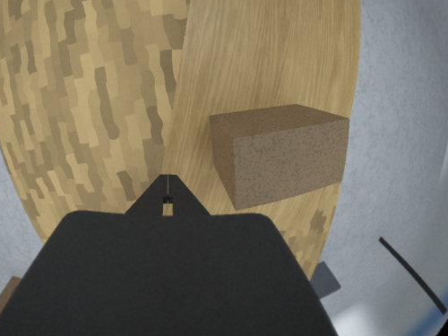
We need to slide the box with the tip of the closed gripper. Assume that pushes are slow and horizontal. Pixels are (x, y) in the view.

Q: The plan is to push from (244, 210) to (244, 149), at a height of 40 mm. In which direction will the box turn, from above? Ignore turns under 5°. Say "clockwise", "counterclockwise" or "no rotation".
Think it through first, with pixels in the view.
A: In the view, it goes mostly up.
The center of mass is at (275, 146).
The push's line passes left of the center of mass.
Pushing up, left of the center of mass, turns it clockwise.
Answer: clockwise
